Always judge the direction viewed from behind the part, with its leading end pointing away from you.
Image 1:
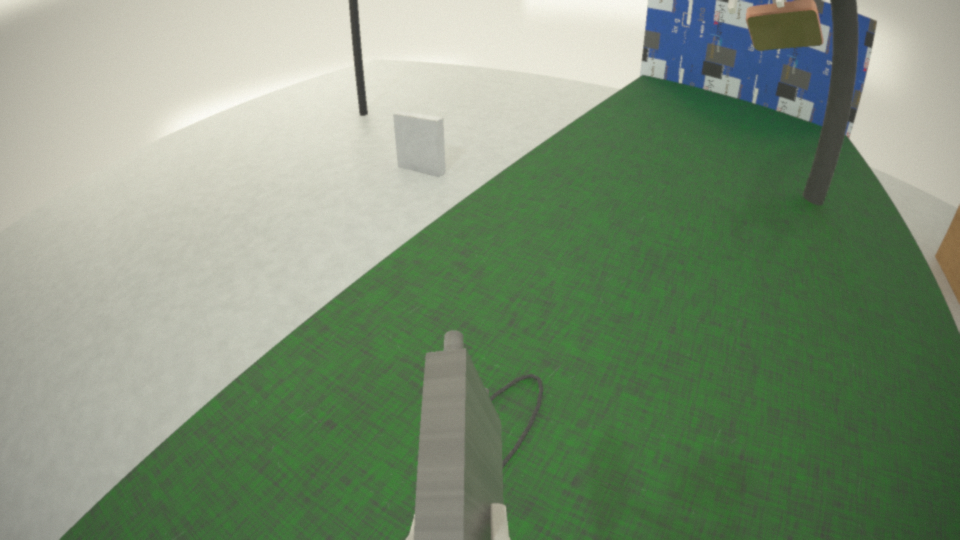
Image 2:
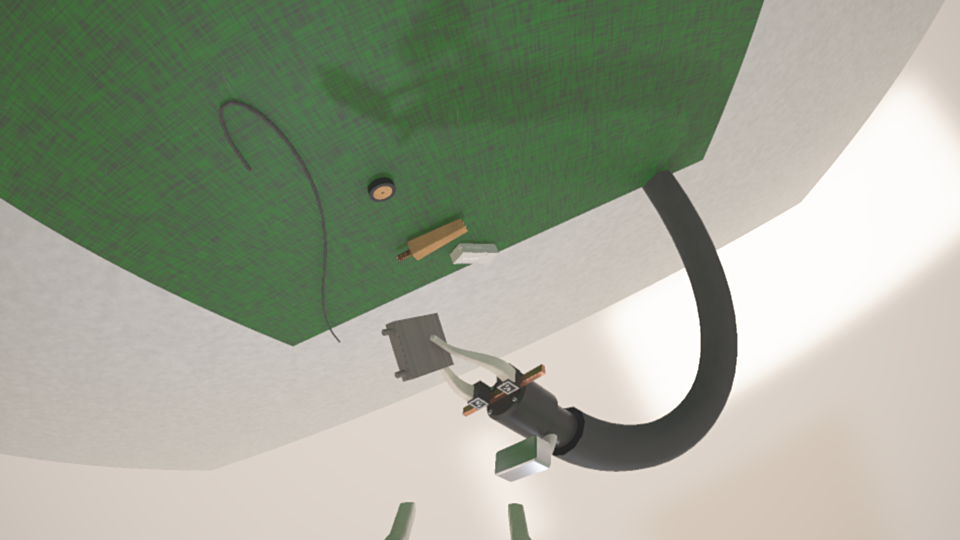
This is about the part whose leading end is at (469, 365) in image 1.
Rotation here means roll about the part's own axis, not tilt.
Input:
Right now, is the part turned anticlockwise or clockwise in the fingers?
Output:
Anticlockwise
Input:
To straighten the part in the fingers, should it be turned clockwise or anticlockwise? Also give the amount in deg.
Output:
Clockwise, 13°
